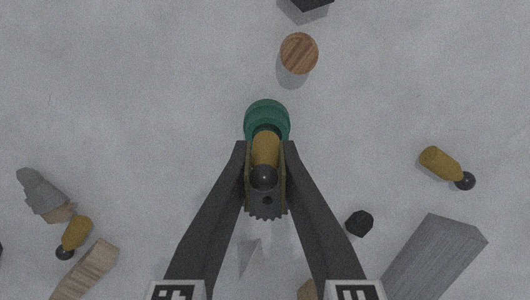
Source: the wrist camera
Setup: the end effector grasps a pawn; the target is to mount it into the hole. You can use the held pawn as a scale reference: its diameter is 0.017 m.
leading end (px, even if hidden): (266, 142)
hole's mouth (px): (266, 136)
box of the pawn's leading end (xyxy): [253, 130, 279, 153]
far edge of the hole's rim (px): (267, 150)
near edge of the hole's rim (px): (266, 123)
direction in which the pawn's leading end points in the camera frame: [0.04, -0.48, 0.88]
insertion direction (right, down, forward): [0.00, -0.49, 0.87]
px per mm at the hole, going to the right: 1.5
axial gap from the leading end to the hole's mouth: 12.1 mm
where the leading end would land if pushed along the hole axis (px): (266, 133)
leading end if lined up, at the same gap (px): (267, 145)
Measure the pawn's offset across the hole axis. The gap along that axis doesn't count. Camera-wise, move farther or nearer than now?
Farther
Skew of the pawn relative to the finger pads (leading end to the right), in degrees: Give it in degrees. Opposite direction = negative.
2.3
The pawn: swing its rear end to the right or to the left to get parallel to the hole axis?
right
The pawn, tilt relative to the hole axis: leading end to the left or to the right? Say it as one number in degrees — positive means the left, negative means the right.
-2.3
